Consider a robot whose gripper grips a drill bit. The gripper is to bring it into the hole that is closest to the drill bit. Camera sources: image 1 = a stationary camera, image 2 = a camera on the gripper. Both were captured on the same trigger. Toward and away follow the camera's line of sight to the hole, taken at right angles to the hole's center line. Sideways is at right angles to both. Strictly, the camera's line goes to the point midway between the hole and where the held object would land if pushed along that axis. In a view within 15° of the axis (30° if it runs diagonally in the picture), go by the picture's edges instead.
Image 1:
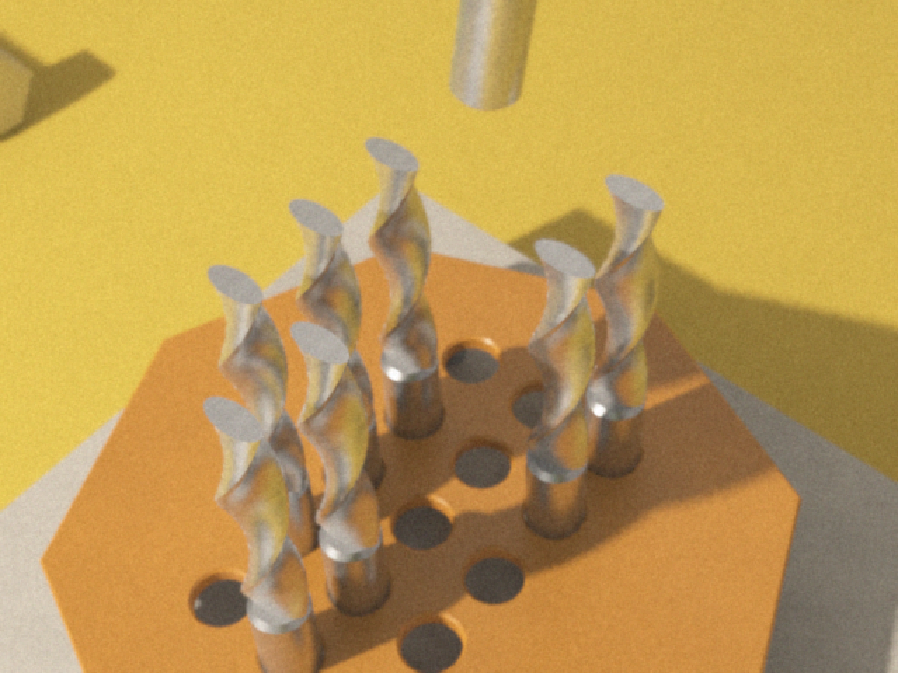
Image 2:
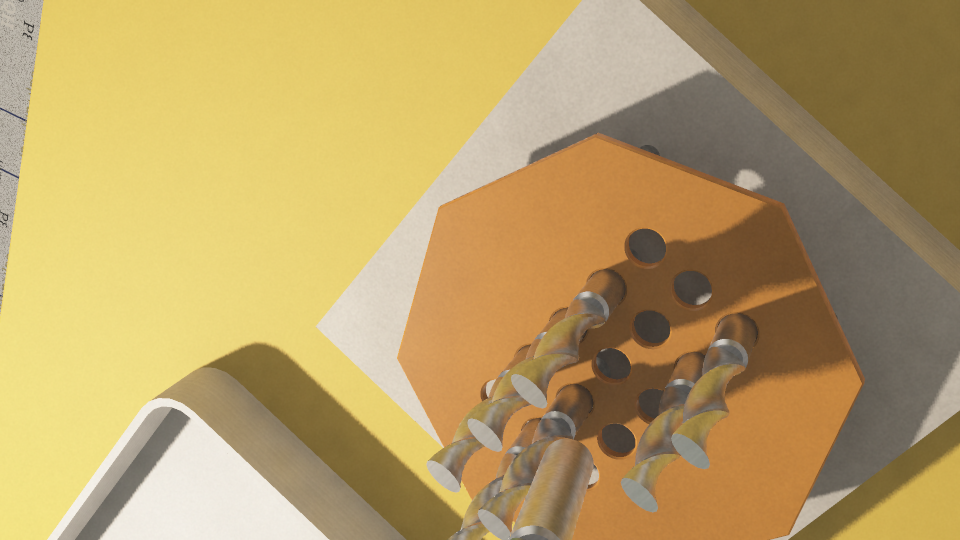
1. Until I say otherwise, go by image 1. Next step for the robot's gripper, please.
Tilt the drill bit's tail end 8 degrees left and 6 degrees toward the camera, pivoting on its leading end. Move the drill bit 1.2 mm left and 3.7 mm toward the camera. Then guide it straight in.
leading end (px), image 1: (484, 92)
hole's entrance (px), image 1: (482, 461)
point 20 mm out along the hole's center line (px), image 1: (480, 369)
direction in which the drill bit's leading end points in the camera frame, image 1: [-0.11, 0.69, 0.72]
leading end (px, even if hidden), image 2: (568, 460)
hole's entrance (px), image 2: (650, 329)
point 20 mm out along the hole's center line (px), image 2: (626, 369)
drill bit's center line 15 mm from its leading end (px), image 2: (553, 504)
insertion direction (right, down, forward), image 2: [0.35, -0.31, 0.88]
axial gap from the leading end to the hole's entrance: 61.5 mm
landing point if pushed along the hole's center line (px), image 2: (656, 312)
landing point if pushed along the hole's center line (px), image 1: (491, 438)
